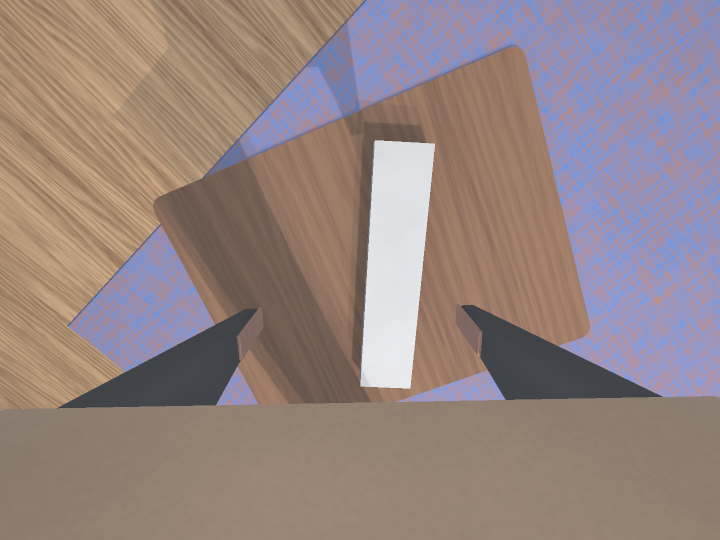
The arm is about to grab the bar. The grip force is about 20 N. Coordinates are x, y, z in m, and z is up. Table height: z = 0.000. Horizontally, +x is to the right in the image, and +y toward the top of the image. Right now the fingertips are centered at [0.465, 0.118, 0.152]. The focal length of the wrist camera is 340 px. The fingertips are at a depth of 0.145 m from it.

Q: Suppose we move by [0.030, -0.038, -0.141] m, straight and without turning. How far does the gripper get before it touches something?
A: All the way
